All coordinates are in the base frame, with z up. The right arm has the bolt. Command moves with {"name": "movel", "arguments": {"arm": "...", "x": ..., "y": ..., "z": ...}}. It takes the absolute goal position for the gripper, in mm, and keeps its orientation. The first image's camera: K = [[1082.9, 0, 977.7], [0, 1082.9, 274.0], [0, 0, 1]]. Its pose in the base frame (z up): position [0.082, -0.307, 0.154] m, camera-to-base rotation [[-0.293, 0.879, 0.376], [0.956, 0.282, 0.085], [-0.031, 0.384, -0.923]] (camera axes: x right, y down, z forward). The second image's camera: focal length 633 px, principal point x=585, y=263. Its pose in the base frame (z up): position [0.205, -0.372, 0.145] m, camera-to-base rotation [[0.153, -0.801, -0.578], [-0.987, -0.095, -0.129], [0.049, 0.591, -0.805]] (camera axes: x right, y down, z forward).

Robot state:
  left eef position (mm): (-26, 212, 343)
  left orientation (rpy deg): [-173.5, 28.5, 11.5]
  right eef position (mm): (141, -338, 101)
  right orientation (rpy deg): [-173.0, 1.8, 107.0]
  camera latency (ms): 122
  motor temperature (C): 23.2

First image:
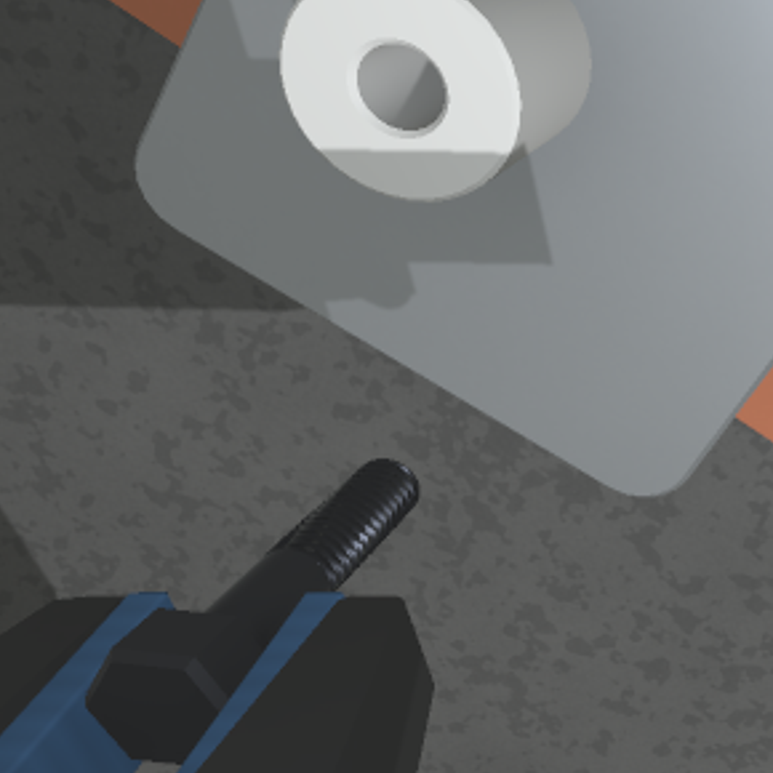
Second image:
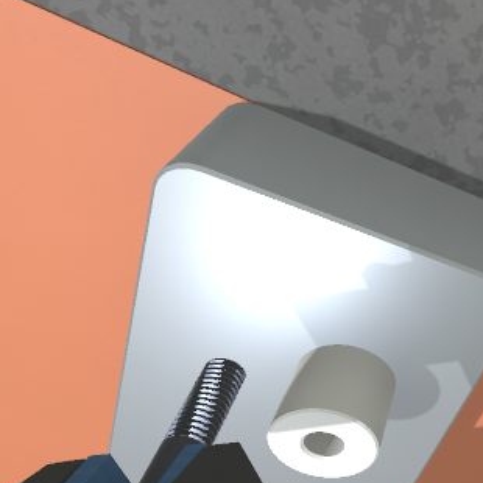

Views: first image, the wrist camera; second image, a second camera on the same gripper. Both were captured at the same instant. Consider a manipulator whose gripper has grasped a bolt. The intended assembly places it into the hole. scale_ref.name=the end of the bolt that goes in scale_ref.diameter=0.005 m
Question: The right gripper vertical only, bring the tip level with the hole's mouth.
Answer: {"name": "movel", "arguments": {"arm": "right", "x": 141, "y": -338, "z": 91}}
